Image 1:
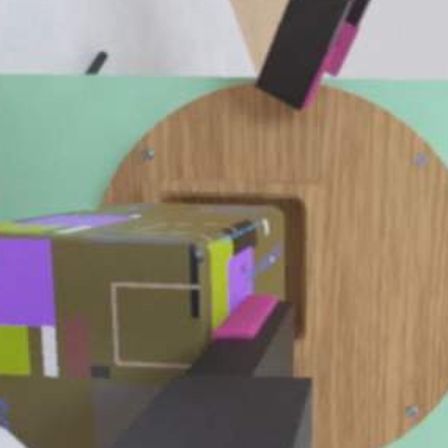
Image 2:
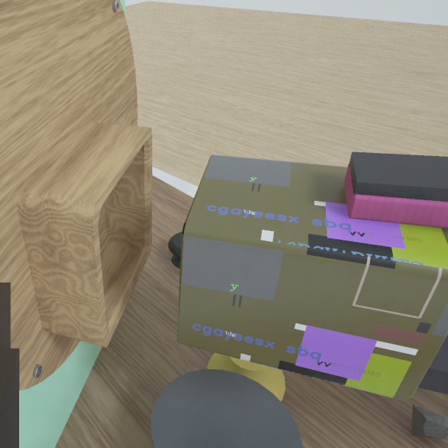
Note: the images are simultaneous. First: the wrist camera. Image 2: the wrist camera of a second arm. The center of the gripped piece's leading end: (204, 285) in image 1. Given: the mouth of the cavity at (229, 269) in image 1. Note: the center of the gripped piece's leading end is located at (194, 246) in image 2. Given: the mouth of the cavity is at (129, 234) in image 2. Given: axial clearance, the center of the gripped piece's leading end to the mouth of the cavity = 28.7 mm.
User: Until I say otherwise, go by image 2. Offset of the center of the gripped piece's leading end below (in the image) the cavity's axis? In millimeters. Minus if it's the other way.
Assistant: 0.3
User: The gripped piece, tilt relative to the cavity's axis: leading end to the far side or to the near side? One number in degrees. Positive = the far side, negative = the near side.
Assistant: 0.0
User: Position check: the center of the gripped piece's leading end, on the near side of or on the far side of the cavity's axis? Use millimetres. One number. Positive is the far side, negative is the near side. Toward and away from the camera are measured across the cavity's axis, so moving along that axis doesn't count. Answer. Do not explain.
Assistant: -0.3
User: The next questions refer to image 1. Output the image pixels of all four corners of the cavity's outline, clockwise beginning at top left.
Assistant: (156, 195), (302, 199), (301, 342), (160, 337)
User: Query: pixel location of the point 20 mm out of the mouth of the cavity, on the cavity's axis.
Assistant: (212, 280)
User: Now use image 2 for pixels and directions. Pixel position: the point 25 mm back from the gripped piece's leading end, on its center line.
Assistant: (258, 257)
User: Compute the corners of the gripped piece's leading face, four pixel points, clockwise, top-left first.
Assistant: (211, 153), (202, 257), (176, 345), (181, 229)
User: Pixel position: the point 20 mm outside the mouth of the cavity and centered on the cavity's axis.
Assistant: (174, 242)
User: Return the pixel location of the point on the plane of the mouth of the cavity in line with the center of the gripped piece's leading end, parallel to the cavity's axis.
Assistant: (129, 234)
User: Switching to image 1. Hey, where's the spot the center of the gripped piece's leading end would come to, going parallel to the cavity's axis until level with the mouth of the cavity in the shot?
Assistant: (229, 269)
